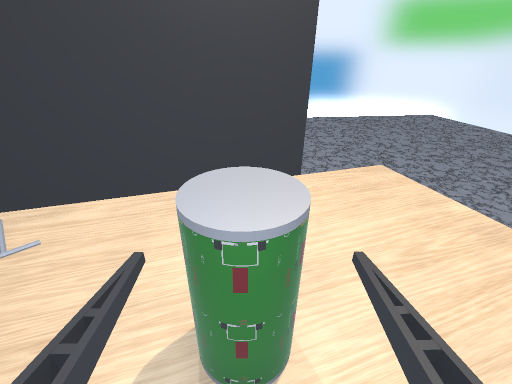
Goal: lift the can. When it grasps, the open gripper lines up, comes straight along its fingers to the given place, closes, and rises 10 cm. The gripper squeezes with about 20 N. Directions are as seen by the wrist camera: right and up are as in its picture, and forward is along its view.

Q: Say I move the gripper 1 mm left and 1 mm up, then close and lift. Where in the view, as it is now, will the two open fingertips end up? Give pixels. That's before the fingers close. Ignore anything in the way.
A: [143, 253] and [351, 252]

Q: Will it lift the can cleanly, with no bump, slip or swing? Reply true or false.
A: false
